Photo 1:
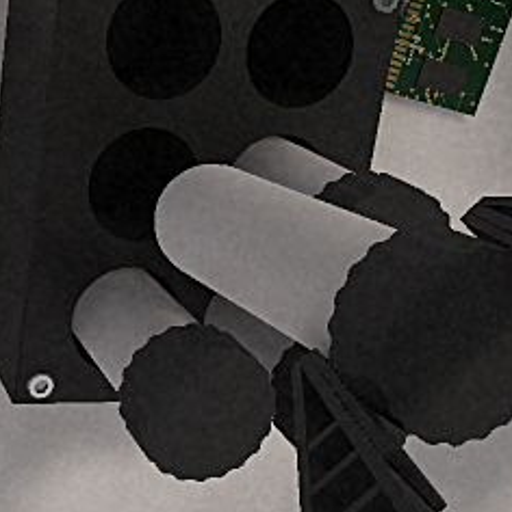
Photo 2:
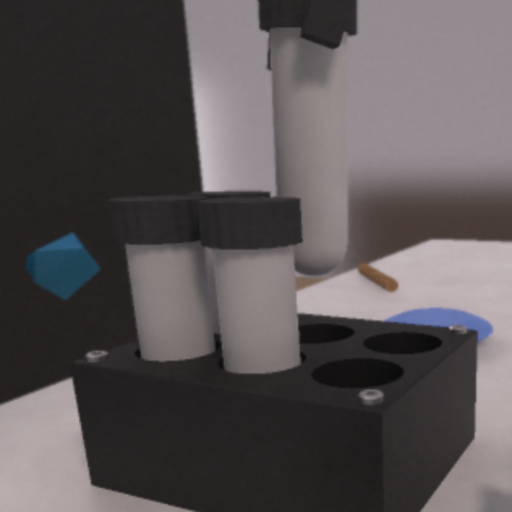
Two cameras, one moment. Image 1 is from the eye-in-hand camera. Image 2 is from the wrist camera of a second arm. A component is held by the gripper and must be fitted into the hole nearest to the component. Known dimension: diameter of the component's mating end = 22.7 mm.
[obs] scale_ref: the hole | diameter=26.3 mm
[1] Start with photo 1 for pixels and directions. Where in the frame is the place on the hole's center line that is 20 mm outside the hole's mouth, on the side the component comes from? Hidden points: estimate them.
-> (178, 211)

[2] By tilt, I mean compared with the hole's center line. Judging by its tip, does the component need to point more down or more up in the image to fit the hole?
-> up

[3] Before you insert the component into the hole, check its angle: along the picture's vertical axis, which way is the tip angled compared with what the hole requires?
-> Down

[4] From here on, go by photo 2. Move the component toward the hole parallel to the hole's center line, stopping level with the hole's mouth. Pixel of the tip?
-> (316, 334)

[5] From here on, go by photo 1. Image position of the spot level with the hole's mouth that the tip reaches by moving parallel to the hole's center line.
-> (151, 182)

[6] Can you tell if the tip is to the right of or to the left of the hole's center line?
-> right

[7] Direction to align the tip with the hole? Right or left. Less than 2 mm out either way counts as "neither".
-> neither

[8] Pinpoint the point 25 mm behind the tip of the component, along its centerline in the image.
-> (247, 238)

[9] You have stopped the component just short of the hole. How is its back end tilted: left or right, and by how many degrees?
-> Right, 4°

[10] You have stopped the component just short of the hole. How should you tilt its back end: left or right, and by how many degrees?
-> Left, 4°

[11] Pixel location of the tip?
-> (187, 209)

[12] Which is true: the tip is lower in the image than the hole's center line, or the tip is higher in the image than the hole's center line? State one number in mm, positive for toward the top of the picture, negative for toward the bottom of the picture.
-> 0.6

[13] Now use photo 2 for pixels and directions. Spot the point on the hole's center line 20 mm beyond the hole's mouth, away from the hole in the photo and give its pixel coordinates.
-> (314, 276)

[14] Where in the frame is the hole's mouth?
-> (317, 333)

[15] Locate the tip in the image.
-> (313, 274)

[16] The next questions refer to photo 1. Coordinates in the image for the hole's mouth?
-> (144, 185)
